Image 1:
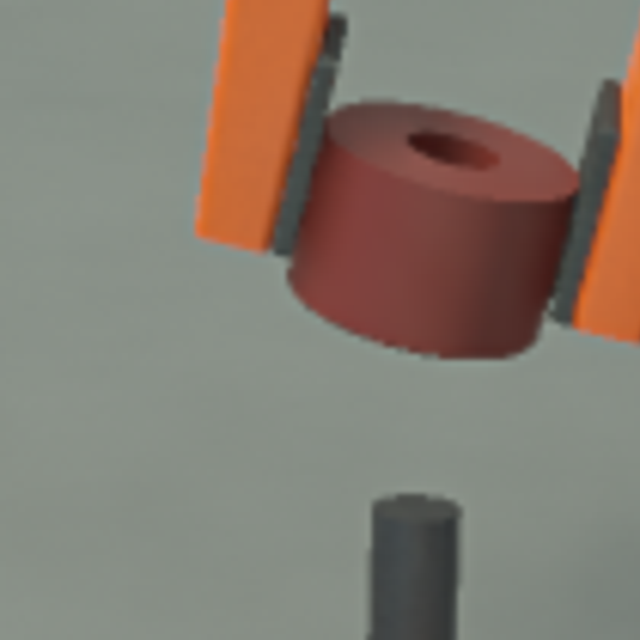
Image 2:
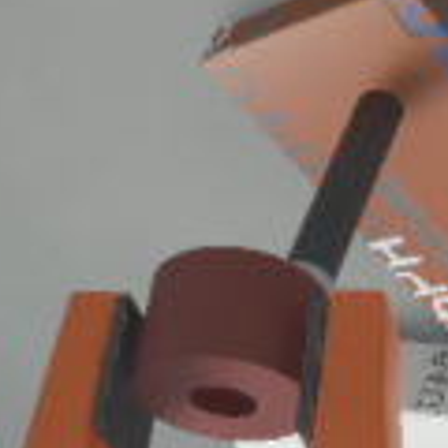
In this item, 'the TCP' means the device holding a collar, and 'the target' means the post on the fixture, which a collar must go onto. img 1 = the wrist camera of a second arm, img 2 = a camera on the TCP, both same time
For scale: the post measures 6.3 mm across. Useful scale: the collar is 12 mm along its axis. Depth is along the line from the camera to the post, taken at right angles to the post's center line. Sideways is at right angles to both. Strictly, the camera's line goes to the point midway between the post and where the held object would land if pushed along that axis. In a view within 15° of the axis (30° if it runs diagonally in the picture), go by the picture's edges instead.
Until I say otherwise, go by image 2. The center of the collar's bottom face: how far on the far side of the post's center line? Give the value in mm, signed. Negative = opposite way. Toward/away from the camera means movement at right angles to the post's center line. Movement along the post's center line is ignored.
-10.2
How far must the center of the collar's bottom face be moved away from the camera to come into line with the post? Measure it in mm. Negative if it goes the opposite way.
+10.2
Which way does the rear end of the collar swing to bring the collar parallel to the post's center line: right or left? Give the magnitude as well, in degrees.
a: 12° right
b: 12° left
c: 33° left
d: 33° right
b
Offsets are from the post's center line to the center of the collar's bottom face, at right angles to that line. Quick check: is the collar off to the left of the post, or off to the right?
It's off to the left.
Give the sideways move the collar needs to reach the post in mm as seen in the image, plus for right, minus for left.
+6.0 mm
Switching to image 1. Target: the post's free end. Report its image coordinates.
[416, 507]
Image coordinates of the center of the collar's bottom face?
[412, 308]
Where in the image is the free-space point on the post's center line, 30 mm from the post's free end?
[433, 91]
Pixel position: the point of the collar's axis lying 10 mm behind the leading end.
[445, 180]
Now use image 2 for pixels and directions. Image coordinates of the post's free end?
[307, 278]
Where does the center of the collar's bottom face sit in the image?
[240, 294]
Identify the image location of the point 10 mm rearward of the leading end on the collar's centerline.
[226, 380]
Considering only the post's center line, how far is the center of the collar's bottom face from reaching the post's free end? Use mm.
11.3 mm
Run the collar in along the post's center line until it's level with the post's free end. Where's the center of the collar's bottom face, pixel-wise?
[278, 211]
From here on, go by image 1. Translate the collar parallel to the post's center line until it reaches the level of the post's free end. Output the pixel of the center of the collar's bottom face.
[406, 458]
